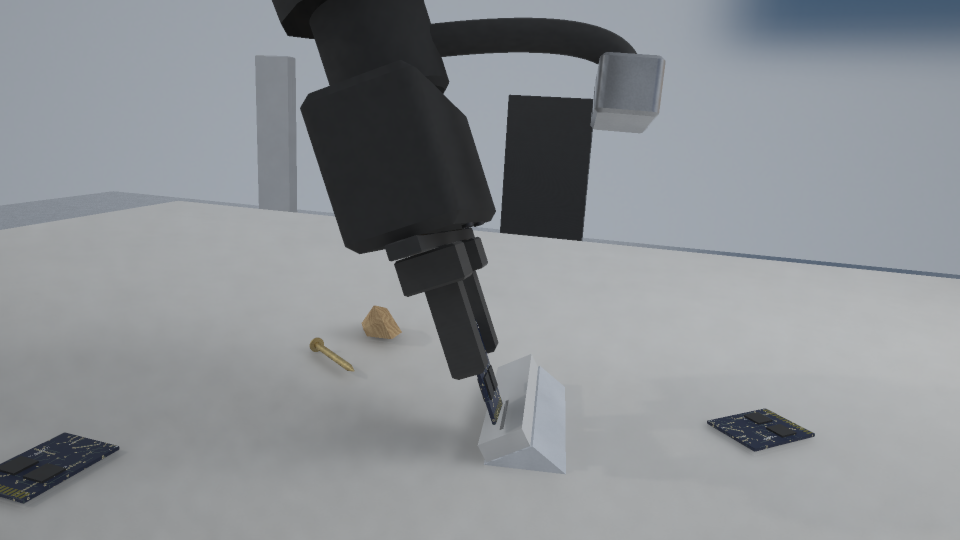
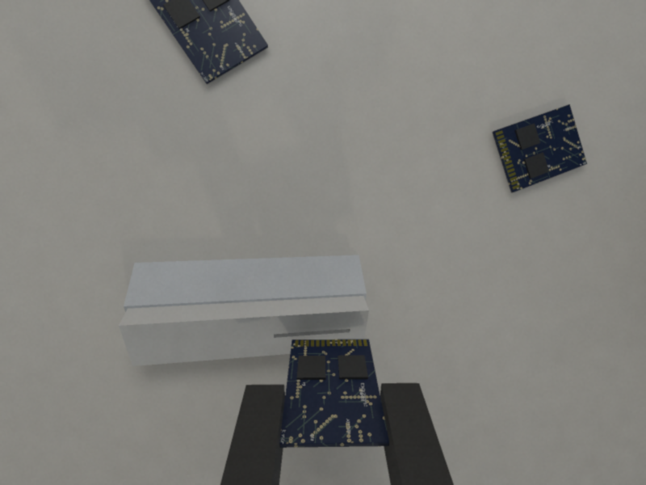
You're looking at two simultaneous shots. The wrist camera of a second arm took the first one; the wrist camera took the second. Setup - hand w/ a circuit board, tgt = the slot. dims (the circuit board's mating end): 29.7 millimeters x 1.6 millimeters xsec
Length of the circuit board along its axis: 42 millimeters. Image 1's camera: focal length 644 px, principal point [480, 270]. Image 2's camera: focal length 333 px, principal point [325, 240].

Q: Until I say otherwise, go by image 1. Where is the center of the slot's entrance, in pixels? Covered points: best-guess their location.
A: [504, 414]
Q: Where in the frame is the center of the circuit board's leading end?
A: [498, 414]
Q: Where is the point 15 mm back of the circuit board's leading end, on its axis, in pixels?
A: [487, 382]
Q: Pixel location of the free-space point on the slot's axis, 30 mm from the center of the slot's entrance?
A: [476, 357]
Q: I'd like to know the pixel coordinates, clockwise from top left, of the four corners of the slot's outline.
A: [505, 401], [508, 399], [503, 428], [499, 430]
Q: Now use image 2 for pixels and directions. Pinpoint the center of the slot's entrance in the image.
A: [312, 333]
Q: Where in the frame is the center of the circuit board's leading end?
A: [330, 340]
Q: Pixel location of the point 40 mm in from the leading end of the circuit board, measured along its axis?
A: [334, 438]
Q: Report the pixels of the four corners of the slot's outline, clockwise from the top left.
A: [273, 334], [350, 328], [349, 332], [273, 337]
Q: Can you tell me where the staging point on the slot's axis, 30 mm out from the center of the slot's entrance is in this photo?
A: [323, 403]
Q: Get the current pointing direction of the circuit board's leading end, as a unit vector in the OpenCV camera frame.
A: [-0.01, -0.40, 0.92]
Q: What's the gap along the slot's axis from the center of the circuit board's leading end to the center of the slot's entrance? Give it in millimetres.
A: 4 mm
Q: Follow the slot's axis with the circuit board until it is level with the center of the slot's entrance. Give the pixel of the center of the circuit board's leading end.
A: [328, 333]
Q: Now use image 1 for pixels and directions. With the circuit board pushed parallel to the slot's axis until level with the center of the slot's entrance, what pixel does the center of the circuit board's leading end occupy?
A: [501, 421]
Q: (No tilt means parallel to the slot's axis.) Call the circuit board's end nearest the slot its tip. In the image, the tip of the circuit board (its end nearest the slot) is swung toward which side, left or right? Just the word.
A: left
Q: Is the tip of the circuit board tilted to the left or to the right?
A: The tip is tilted to the left.
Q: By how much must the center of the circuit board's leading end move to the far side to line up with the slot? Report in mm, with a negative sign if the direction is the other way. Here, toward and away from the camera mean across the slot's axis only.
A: 6
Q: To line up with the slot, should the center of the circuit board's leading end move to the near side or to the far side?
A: far side
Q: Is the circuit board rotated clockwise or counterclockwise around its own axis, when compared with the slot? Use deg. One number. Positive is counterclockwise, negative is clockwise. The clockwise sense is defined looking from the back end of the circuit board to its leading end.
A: 3
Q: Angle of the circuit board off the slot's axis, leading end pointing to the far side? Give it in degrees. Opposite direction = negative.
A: -6
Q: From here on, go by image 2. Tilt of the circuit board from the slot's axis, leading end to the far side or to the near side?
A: far side
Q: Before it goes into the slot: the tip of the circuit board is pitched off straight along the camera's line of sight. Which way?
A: Away from the lens
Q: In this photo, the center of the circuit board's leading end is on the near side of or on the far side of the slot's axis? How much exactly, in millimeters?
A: far side, 2 mm
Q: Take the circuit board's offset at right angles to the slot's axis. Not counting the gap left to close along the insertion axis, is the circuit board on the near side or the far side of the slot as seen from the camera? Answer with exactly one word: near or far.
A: far
